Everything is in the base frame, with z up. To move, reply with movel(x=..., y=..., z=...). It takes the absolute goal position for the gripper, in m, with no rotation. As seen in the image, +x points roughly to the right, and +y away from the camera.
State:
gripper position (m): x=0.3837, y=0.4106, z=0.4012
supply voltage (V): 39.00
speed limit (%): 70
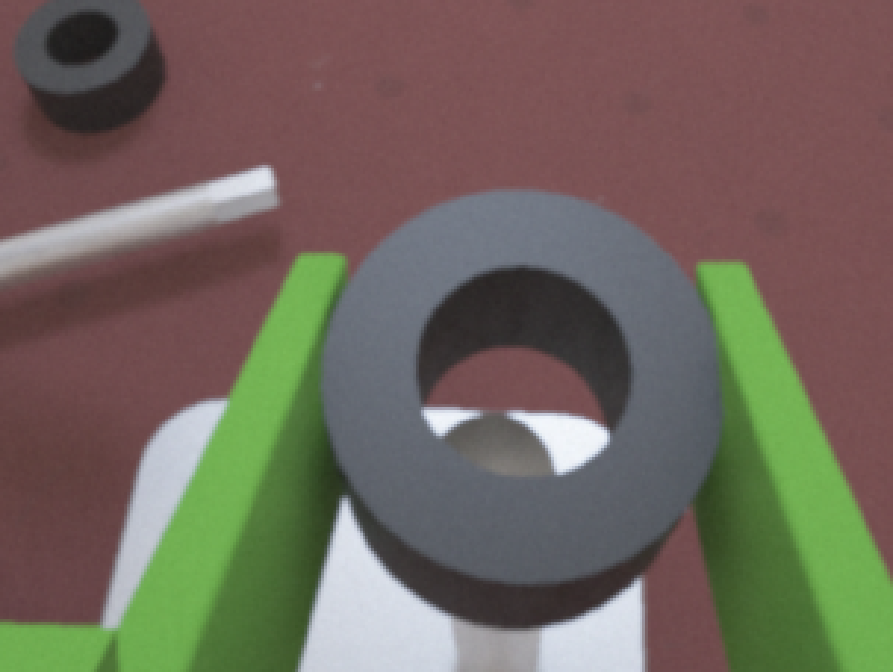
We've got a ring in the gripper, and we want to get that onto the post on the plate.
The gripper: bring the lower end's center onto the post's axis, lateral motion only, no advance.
movel(x=0.3820, y=0.4105, z=0.4012)
